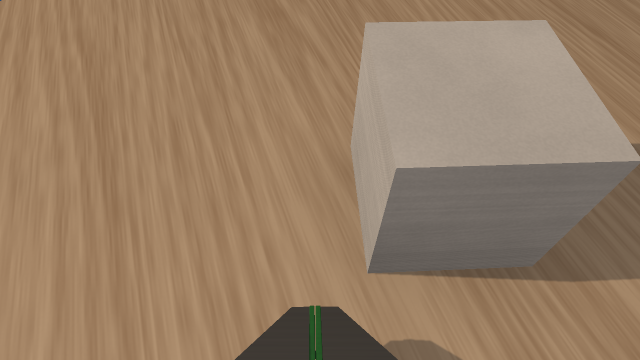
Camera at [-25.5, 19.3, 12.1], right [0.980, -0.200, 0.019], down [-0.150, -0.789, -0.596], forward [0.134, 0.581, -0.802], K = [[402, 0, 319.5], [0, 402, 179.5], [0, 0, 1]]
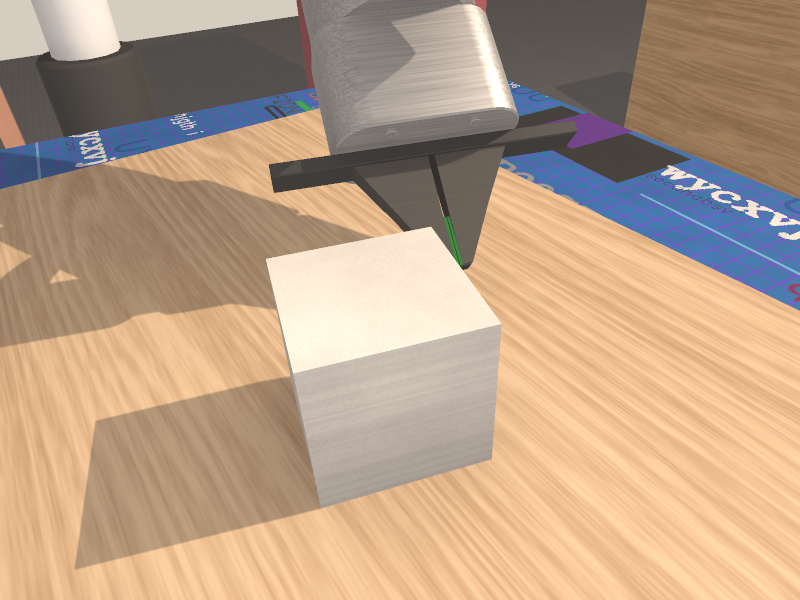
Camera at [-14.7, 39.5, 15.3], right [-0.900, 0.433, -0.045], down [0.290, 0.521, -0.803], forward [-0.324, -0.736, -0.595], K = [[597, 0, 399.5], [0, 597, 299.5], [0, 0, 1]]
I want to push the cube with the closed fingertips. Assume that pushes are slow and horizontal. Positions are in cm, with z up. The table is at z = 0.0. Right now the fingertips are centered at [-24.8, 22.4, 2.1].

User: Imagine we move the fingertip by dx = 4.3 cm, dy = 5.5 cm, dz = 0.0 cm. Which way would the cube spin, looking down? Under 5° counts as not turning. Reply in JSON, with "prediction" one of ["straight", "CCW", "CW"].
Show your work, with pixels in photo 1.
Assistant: The push goes from [314, 317] to [408, 134].
In photo 1, it goes mostly up.
The center of mass is at [453, 151]. Projected to the push's height, it's at [448, 163].
The push's line passes left of the center of mass.
Pushing up, left of the center of mass, turns it clockwise.
Answer: {"prediction": "CW"}
